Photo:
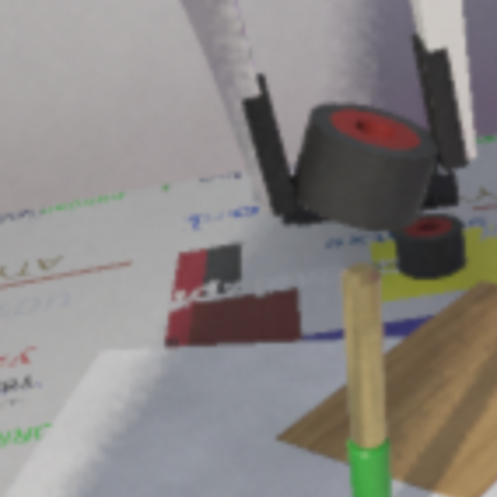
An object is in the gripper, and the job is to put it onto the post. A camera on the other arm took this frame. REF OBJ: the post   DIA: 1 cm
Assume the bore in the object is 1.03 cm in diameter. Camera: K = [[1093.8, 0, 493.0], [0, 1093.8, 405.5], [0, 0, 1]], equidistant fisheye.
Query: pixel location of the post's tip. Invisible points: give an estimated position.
(360, 268)

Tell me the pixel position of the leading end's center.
(353, 201)

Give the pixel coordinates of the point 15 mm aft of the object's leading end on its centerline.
(370, 146)

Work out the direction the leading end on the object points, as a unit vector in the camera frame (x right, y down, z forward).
[-0.31, 0.80, 0.51]

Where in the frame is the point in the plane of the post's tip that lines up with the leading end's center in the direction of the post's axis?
(356, 257)

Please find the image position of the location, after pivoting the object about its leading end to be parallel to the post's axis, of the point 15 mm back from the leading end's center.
(351, 145)

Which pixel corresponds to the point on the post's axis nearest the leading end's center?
(358, 212)

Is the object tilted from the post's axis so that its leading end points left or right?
left

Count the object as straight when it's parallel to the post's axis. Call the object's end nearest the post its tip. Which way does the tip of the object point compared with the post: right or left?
Left

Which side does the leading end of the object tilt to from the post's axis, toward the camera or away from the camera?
toward

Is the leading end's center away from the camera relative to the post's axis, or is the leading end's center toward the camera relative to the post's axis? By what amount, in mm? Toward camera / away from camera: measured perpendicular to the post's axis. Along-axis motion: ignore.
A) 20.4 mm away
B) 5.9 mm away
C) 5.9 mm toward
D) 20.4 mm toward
B

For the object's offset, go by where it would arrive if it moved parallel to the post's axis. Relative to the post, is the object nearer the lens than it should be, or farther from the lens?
Farther

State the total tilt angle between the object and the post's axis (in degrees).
17 deg
